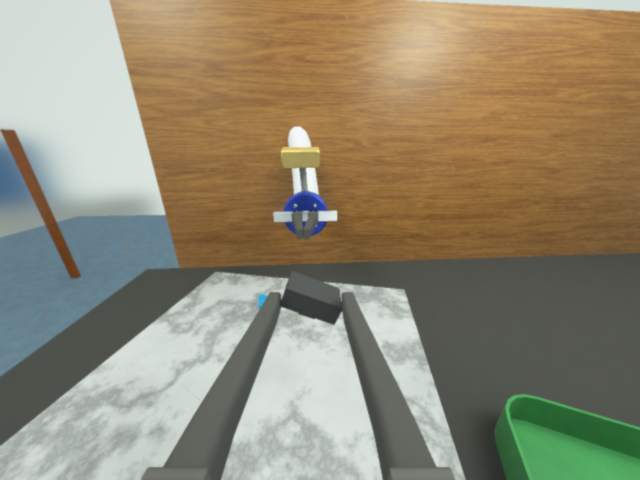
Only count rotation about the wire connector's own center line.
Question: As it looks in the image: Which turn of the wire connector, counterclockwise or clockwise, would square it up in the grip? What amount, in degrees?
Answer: 22.5 deg counterclockwise
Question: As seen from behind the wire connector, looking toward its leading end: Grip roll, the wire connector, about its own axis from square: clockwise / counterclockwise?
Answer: Clockwise
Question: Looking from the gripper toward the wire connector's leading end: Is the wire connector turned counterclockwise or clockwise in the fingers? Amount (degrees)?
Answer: 22.5 deg clockwise
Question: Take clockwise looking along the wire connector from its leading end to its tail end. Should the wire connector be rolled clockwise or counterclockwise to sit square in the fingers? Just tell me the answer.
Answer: Clockwise
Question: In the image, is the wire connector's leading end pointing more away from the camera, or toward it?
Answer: Away
